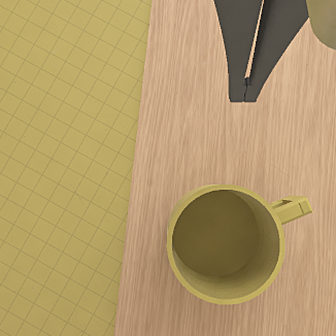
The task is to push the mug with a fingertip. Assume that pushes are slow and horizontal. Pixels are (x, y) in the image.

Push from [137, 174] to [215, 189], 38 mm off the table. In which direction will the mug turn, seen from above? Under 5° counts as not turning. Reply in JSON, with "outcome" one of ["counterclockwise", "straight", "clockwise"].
{"outcome": "clockwise"}
